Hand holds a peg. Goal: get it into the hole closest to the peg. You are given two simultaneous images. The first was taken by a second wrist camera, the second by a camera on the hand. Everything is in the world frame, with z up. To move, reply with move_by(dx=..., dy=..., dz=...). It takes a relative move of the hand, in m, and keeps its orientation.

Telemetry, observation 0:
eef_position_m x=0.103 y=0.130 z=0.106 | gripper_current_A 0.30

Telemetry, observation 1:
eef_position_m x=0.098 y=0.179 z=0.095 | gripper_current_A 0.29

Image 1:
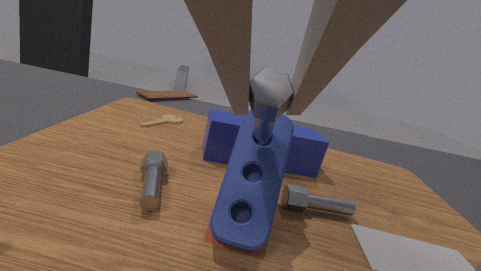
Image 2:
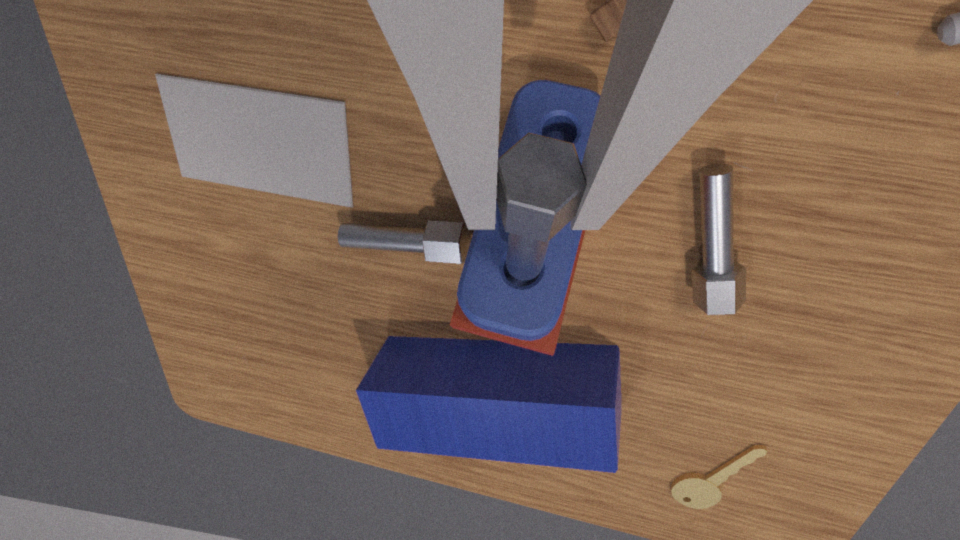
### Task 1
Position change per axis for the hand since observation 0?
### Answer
x=-0.005 y=0.049 z=-0.011
